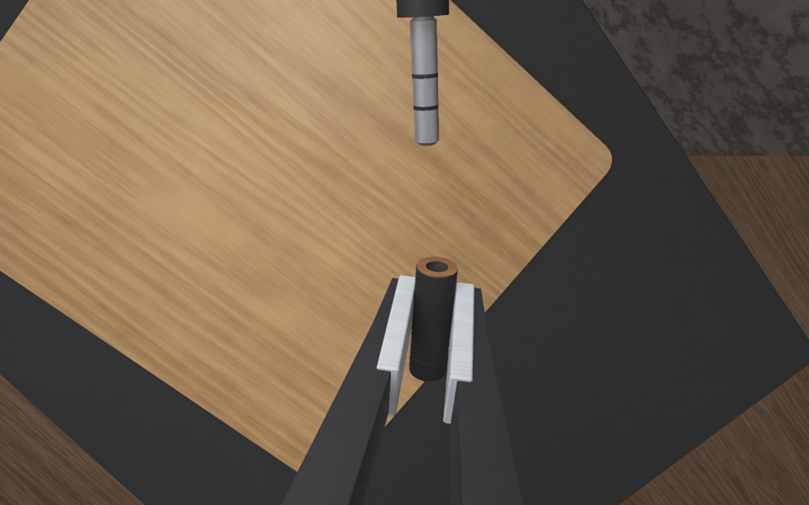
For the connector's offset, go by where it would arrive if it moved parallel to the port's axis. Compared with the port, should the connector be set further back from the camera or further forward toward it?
Further forward
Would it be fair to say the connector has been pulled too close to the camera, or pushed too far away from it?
pushed
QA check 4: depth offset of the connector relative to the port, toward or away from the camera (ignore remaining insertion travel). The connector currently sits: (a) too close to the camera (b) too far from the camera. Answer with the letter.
b
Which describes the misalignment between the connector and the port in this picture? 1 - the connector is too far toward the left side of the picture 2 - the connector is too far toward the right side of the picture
1
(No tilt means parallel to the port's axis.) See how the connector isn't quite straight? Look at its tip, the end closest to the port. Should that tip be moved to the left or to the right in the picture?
Left
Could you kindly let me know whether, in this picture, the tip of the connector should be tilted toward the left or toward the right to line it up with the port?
The tip should be tilted toward the left.
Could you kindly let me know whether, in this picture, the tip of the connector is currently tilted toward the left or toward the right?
The tip is tilted toward the right.
